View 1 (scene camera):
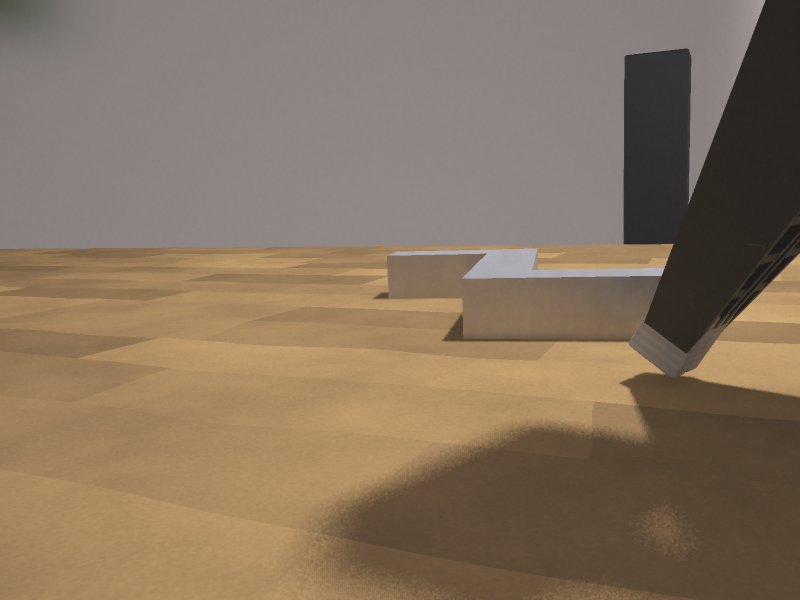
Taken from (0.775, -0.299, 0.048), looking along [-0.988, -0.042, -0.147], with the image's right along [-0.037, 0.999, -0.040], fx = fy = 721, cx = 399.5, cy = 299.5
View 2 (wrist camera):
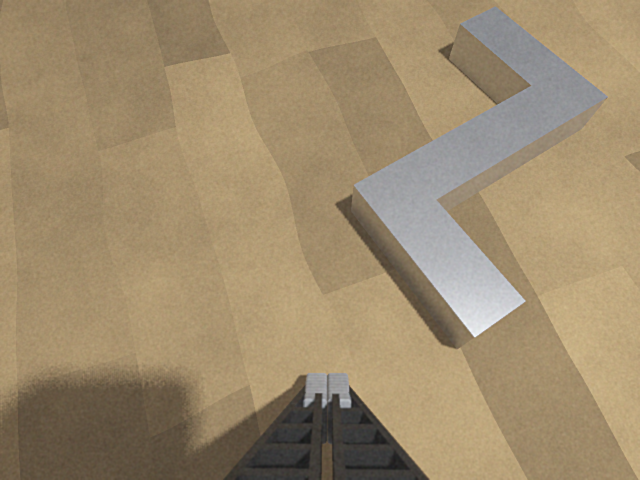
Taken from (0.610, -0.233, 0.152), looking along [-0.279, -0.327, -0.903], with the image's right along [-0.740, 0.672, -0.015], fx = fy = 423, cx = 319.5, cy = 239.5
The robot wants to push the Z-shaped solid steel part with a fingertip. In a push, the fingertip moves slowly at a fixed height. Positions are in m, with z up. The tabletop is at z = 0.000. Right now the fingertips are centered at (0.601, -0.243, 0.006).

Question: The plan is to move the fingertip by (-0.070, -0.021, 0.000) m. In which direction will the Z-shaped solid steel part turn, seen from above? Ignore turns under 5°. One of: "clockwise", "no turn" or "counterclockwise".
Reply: no turn
